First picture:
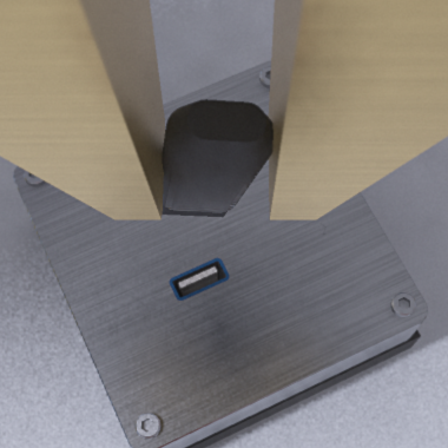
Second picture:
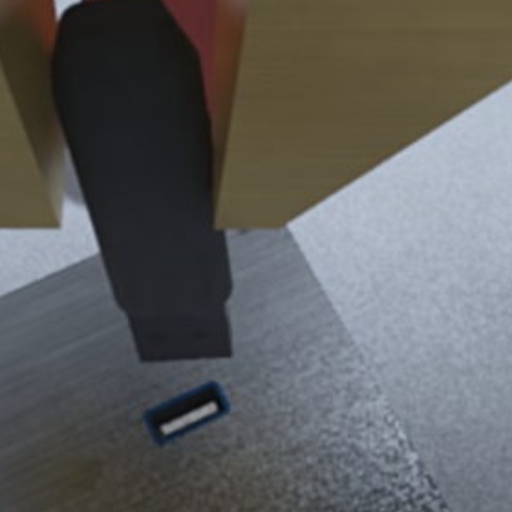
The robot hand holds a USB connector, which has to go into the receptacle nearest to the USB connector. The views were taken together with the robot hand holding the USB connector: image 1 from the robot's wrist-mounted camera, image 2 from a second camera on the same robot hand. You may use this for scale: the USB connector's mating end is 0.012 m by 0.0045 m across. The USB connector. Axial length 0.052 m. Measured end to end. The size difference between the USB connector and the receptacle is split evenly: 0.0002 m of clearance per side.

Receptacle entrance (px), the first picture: (199, 279)
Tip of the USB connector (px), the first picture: (193, 204)
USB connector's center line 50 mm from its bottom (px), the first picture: (224, 126)
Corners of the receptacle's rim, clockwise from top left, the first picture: (171, 281), (218, 260), (226, 277), (180, 298)
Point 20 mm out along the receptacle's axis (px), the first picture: (194, 246)
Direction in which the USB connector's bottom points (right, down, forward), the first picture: [-0.14, 0.04, 0.99]
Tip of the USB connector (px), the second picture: (186, 347)
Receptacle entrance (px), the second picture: (187, 412)
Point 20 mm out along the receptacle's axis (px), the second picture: (189, 376)
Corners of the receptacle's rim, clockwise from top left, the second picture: (146, 415), (214, 384), (227, 409), (159, 441)
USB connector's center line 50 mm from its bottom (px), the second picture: (116, 36)
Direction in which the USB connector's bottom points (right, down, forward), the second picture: [0.14, 0.54, 0.83]
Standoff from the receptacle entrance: 37 mm
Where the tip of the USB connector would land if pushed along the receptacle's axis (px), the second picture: (182, 419)
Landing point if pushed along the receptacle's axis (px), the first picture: (202, 274)
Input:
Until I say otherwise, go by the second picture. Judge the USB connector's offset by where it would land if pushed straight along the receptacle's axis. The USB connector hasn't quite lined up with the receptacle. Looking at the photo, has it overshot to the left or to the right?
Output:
It has overshot to the left.
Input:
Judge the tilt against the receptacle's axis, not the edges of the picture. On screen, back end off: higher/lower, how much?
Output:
Higher, 15°
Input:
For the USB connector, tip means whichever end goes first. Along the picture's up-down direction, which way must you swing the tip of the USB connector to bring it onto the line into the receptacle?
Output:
Upward
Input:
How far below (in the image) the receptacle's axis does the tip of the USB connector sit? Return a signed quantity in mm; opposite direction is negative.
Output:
1
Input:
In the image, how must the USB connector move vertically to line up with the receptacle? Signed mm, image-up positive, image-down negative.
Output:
+1 mm
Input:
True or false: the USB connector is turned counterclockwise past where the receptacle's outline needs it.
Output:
False
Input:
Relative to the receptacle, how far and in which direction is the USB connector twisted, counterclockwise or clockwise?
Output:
It's twisted 26° clockwise.
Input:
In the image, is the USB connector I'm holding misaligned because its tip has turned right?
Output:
Yes
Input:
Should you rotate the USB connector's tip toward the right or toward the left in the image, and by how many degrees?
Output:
Toward the left, 8°
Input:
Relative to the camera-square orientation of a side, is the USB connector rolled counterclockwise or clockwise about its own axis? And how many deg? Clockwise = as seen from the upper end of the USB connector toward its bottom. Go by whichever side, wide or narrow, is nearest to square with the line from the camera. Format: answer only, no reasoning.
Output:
Clockwise, 11°
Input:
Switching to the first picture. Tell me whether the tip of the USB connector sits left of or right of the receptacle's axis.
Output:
Right
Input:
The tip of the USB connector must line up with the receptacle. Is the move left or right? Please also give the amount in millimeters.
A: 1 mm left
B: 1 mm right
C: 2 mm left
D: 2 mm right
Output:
A
